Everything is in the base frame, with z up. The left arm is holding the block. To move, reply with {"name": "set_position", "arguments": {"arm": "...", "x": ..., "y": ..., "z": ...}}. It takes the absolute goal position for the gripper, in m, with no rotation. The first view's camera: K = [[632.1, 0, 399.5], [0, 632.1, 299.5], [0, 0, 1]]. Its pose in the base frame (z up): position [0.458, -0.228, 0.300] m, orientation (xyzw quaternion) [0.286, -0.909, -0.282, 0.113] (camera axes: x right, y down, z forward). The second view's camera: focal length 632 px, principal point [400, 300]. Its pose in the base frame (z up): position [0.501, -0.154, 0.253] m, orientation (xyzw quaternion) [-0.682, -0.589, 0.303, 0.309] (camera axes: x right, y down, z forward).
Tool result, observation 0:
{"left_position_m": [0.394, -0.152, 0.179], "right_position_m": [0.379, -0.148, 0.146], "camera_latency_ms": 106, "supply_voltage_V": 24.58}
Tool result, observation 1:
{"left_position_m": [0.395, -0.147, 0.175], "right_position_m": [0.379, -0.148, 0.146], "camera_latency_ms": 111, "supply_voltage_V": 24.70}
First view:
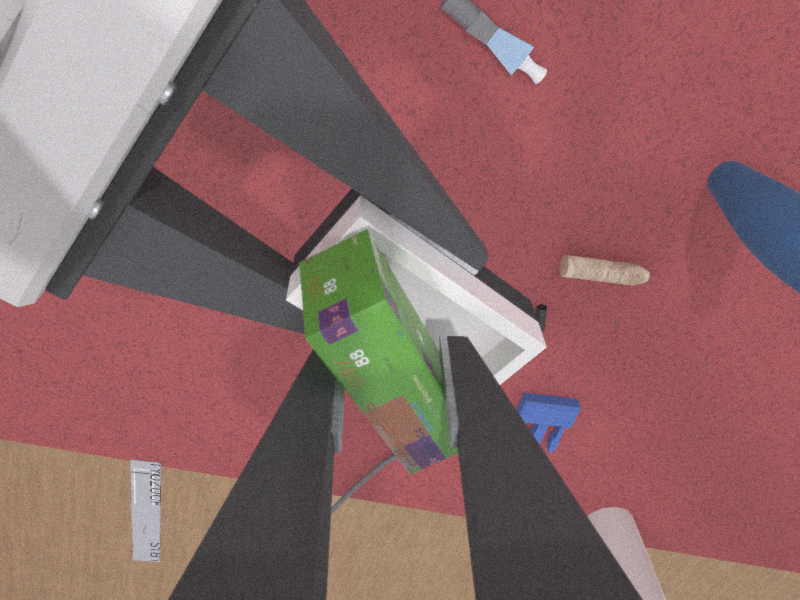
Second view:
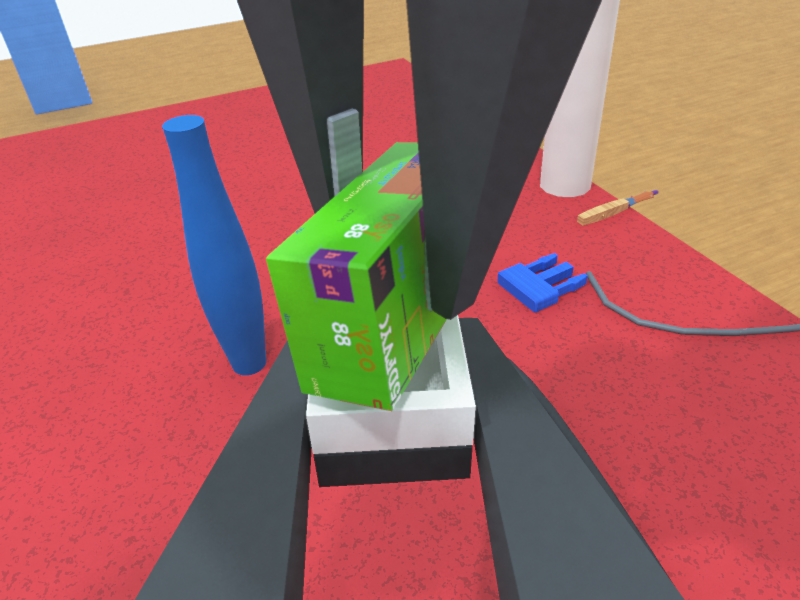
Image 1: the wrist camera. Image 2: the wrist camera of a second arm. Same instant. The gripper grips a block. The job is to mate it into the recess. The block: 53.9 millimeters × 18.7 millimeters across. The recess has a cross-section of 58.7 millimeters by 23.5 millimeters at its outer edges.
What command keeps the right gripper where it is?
{"name": "set_position", "arguments": {"arm": "right", "x": 0.379, "y": -0.148, "z": 0.146}}
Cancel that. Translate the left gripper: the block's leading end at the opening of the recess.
{"name": "set_position", "arguments": {"arm": "left", "x": 0.383, "y": -0.150, "z": 0.172}}
